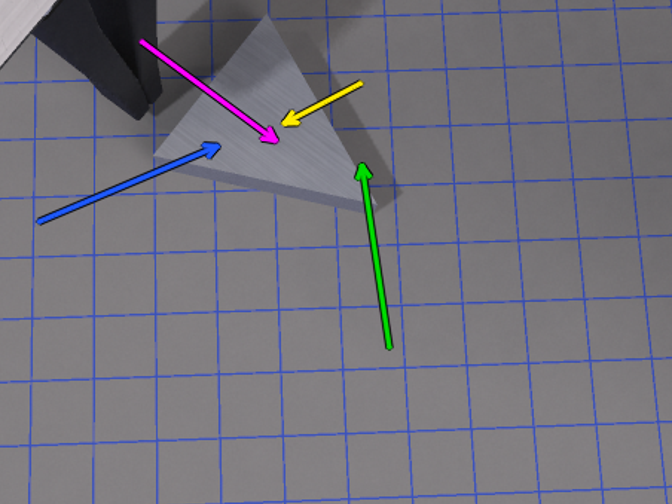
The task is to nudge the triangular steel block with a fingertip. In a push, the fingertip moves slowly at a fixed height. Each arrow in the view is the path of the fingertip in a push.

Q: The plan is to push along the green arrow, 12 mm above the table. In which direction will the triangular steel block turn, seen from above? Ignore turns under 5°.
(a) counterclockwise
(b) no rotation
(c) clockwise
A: a
